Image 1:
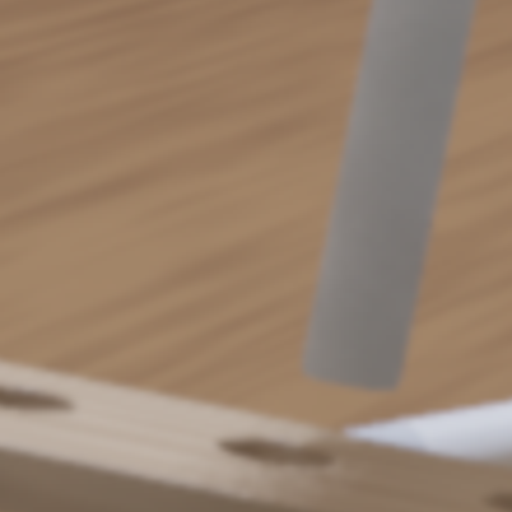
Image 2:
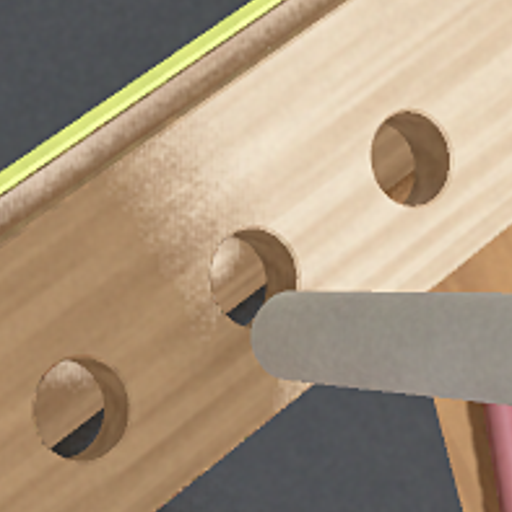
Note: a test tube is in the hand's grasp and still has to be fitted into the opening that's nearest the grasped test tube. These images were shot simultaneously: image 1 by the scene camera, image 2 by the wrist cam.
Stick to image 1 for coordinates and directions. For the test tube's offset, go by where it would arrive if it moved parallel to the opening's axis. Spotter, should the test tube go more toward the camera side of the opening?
Yes
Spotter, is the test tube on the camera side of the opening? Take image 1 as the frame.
No
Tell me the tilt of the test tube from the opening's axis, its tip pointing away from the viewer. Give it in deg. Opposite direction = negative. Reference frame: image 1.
-5.5
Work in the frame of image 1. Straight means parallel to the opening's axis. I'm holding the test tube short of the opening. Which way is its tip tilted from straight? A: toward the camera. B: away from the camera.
A
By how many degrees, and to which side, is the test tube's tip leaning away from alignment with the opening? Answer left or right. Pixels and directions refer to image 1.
1.8 degrees, left
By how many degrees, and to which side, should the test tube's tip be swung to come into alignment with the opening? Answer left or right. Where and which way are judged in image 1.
1.8 degrees, right
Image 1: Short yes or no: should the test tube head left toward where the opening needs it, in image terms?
Yes
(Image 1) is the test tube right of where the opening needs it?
yes
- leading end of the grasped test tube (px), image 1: x=349, y=382
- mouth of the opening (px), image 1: x=277, y=450
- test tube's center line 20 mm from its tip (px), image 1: x=390, y=172
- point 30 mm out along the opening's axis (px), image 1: x=328, y=134
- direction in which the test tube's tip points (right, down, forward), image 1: [-0.19, 0.98, -0.02]
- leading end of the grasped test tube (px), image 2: x=284, y=335
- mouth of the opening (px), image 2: x=256, y=278
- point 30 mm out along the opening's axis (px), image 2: x=439, y=247
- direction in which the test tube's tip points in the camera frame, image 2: [-0.38, -0.09, 0.92]
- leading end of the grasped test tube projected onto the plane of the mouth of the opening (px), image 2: x=250, y=338
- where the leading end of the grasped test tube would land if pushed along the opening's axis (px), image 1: x=338, y=451
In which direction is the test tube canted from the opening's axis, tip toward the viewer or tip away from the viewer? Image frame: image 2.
toward
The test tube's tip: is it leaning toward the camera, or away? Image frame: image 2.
toward
